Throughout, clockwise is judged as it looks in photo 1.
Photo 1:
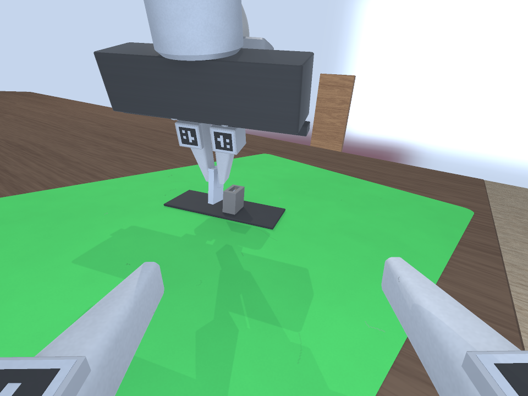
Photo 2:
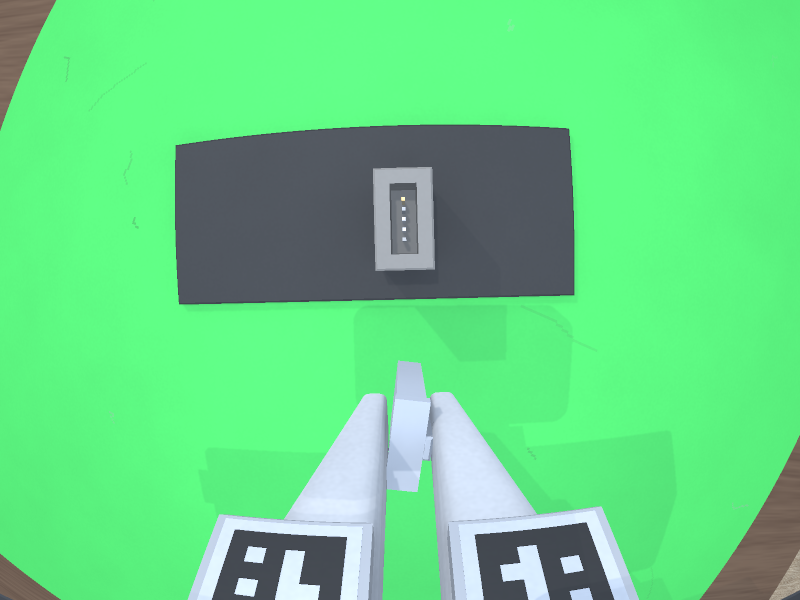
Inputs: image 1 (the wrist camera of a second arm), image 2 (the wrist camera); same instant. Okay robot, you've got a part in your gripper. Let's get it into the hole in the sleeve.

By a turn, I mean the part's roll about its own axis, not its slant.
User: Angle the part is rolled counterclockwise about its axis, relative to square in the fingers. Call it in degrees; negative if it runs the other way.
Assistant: -8.1
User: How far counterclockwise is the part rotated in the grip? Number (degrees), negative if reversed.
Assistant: -8.1
